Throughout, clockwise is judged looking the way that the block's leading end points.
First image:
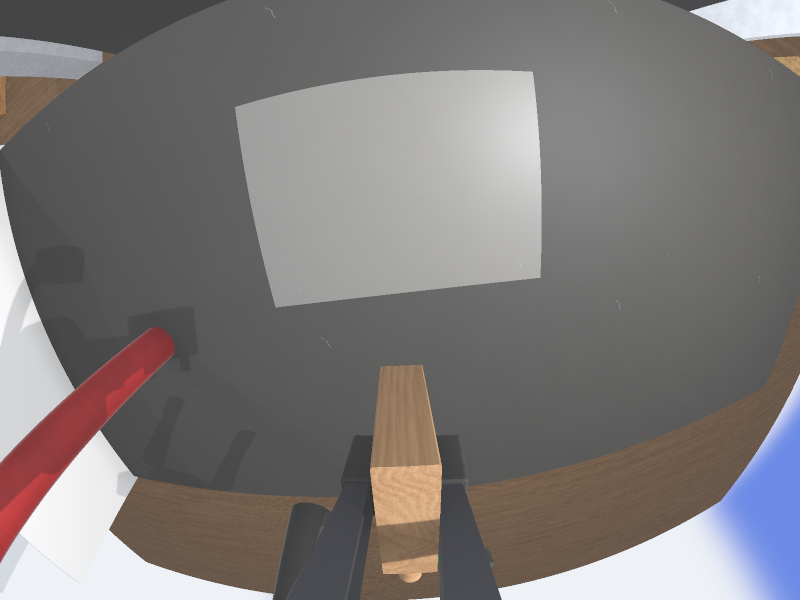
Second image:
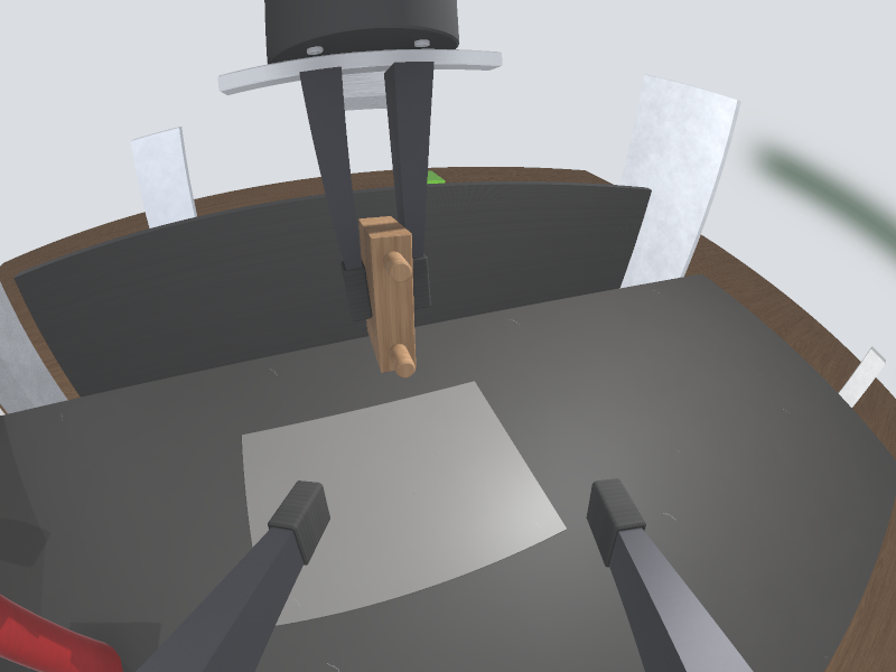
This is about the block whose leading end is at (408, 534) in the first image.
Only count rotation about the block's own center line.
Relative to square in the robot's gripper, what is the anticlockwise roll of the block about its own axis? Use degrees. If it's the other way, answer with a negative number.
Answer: +4
